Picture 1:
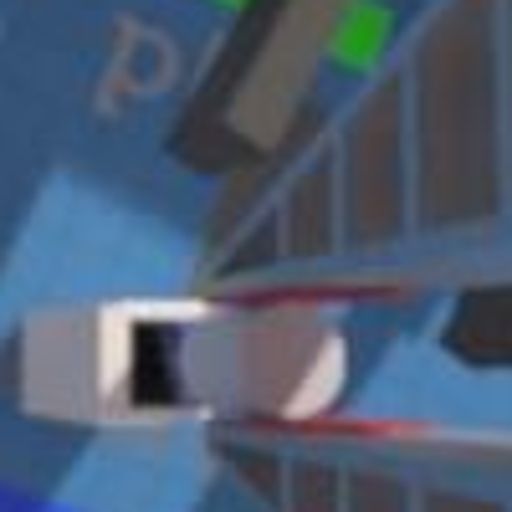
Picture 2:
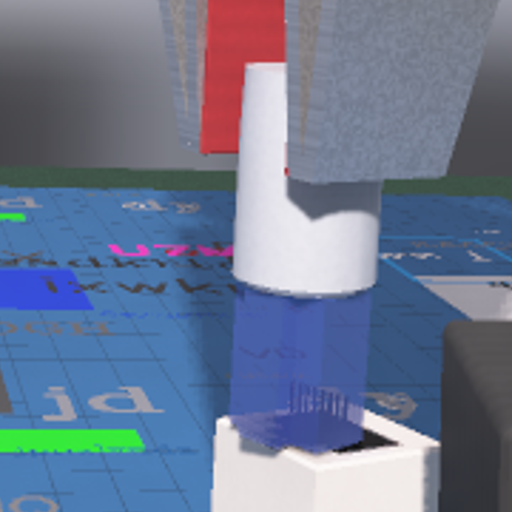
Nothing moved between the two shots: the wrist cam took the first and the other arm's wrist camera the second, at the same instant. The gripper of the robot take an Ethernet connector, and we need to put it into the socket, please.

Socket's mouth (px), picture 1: (154, 363)
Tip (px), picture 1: (188, 359)
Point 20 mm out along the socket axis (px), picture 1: (204, 363)
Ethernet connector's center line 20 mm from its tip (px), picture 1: (241, 359)
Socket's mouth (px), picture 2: (331, 431)
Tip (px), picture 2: (294, 433)
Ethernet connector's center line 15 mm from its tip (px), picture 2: (303, 282)
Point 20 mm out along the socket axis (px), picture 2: (343, 232)
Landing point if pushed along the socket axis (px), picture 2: (294, 438)
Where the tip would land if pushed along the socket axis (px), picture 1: (187, 359)

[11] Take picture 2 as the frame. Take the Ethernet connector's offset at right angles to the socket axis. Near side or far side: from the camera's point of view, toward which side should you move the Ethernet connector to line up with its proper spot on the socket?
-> Far side

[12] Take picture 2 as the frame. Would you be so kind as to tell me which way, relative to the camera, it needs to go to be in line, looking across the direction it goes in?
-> Away from the camera

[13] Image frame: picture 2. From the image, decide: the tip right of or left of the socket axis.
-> Left

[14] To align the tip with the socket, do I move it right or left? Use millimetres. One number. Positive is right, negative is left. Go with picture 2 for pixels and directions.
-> 3.6

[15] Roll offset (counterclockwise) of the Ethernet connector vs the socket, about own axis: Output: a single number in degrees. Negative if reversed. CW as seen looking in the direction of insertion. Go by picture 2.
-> 12

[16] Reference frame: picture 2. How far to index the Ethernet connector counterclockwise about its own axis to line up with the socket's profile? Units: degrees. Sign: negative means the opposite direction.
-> -12
